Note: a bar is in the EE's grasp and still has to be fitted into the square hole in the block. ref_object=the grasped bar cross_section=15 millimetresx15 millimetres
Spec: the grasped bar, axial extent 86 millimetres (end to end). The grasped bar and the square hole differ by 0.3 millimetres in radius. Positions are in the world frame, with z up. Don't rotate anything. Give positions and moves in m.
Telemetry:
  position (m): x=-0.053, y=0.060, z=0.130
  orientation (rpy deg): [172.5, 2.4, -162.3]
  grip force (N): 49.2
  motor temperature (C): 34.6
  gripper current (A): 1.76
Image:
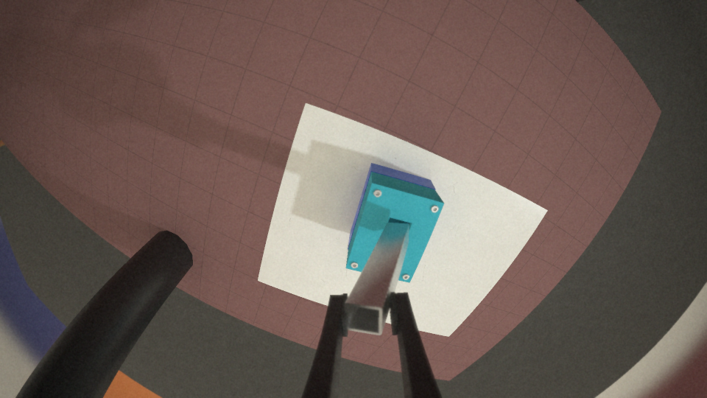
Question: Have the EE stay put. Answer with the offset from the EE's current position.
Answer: x=0.000, y=0.000, z=0.000
